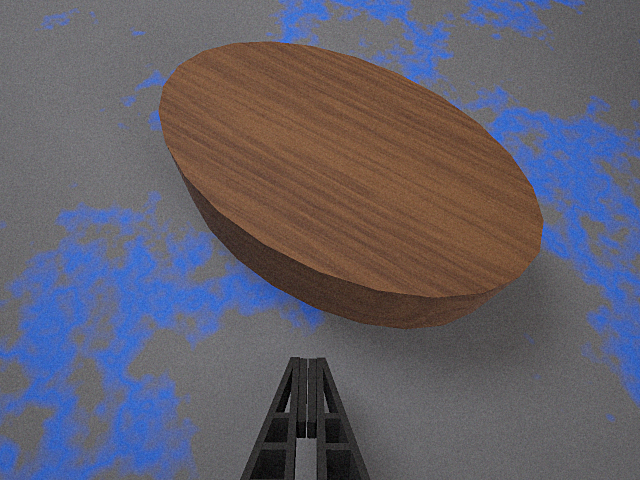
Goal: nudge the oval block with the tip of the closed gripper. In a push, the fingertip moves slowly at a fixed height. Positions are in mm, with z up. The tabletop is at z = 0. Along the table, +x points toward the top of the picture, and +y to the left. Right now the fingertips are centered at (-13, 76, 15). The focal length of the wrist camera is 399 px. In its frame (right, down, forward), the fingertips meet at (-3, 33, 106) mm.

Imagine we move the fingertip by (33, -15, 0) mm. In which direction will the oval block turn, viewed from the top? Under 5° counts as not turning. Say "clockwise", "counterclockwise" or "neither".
counterclockwise

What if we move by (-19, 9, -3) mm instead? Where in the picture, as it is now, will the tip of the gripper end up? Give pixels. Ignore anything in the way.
(271, 447)
